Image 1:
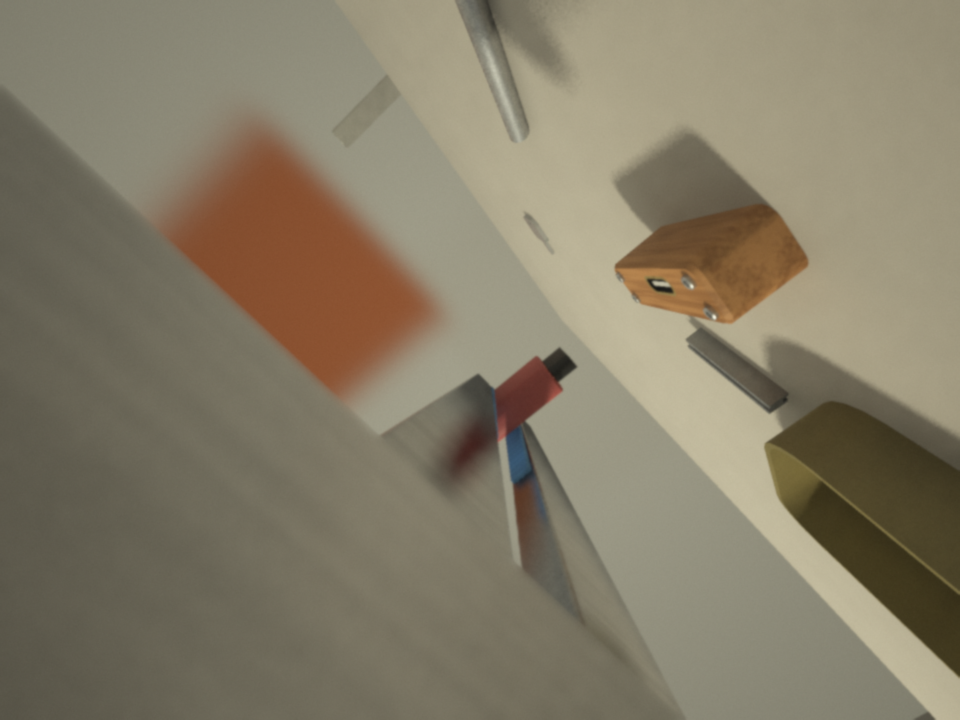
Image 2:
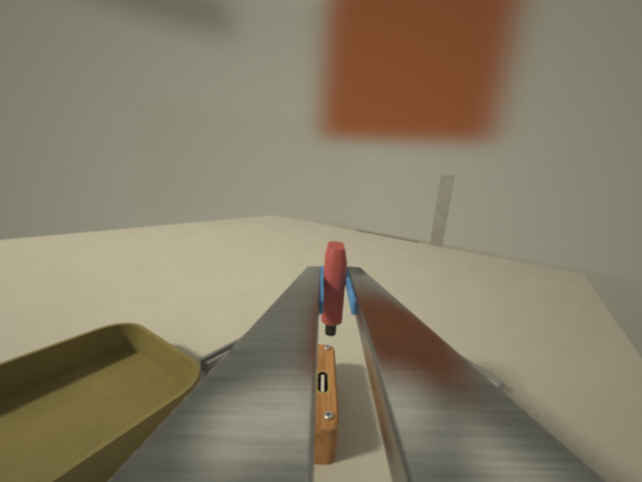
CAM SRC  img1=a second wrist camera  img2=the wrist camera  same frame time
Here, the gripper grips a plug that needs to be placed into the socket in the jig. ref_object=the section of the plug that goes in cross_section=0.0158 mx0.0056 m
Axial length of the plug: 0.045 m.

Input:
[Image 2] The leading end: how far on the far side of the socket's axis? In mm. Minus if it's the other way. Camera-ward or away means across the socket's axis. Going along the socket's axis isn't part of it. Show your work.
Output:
Image 2: leading end at [330, 327], socket at [322, 381]
Image 1: leading end at [568, 356], socket at [659, 285]
Let g be the gap along the axis, d the offset away from image 2's camera, and s the offset to the right in image 2
s ≈ 1.7 mm
In image 2 it looks 25.3 mm out along the axis: 0.75 g + 0.66 d = 25.3
In image 1 it looks 33.9 mm out along the axis: 0.96 g + 0.26 d - 0.1 s = 33.9
Solving: g = 36.3 mm, d = -2.9 mm
Answer: -2.9
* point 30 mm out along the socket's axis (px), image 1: [584, 345]
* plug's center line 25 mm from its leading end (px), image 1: [509, 404]
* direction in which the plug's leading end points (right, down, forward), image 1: [0.76, -0.64, -0.15]
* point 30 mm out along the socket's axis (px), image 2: [326, 334]
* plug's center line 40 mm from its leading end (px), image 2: [335, 255]
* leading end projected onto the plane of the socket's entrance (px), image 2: [325, 386]
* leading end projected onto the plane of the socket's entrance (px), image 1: [661, 282]

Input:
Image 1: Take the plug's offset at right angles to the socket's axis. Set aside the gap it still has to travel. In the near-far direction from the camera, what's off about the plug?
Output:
It's too near the camera.

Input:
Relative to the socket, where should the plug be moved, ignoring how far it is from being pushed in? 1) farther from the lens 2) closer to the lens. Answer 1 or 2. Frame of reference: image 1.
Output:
1
